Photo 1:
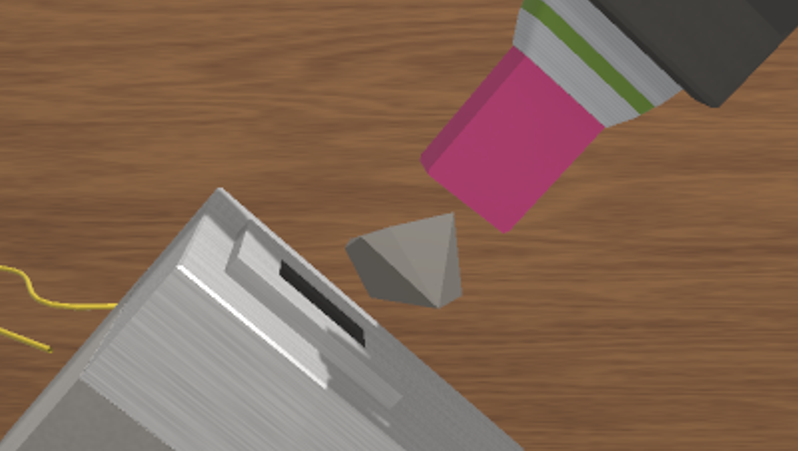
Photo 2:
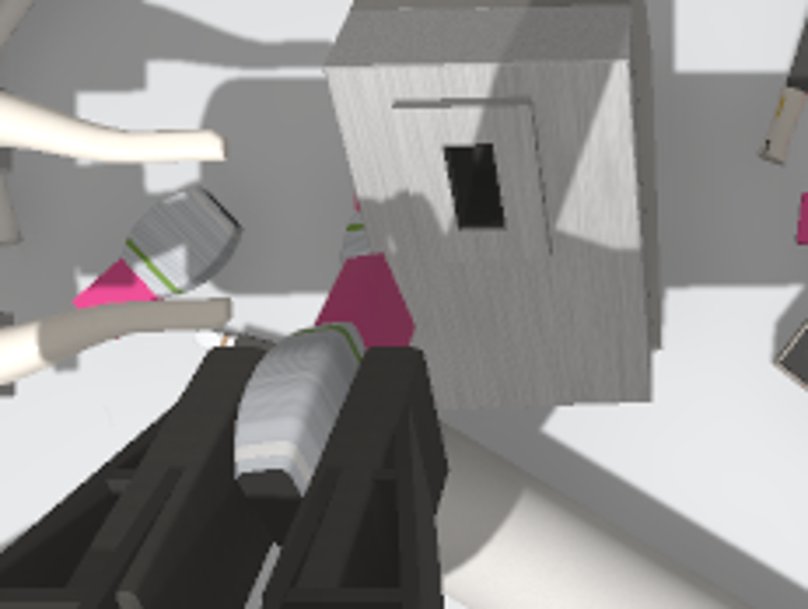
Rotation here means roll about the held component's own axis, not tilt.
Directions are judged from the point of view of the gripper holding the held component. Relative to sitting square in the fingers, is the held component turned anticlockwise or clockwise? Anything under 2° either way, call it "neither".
anticlockwise
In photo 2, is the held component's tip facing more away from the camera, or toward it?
away
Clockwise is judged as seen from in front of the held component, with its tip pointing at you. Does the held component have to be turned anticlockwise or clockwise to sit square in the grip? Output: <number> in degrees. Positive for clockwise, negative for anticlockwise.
-10
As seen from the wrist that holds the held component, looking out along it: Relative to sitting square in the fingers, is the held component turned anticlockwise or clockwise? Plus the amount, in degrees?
anticlockwise, 10°
